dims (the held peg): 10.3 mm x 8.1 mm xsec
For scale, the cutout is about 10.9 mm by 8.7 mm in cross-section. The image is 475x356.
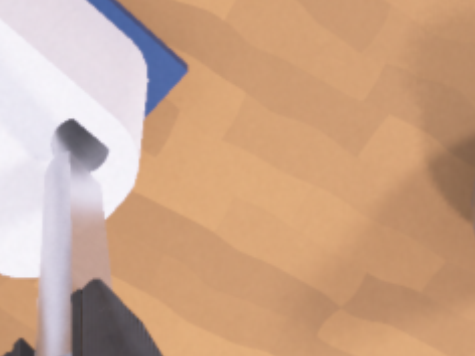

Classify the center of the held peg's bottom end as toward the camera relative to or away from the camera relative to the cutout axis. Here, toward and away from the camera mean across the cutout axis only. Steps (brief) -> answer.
Leading end at (73,179), cutout at (80,146)
Gap along the axis ≈ 9.7 mm
Pushed straight in, it lands at (77,160)
Its miss has a component of 14.4 px away from the camera
Scale that way ≈ 5.14 px/mm
Offset = 14.4 / 5.14 = 2.8 mm
=> Away

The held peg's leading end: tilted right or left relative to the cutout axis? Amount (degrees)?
Left, 4°

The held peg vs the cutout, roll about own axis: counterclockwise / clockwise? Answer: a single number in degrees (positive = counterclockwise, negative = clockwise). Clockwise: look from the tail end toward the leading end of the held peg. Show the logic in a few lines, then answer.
Across its leading end, its midline runs from (56,193) to (90,164)
Matched to the cutout, that would run from (58,195) to (88,162)
So it's rolled about 8° clockwise
=> -8

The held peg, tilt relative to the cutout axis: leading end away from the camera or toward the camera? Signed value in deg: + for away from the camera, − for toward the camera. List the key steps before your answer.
If it were straight, the held peg would be seen about 22° from end-on
It's seen about 15° from end-on
Its tail end leans 22 - 15 = 7° toward the camera, so its leading end points away from the camera
=> 7

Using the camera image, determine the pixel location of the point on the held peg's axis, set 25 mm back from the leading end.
(74,220)

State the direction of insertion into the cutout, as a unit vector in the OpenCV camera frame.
[0.04, -0.50, 0.87]

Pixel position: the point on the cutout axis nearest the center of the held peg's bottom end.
(75,164)
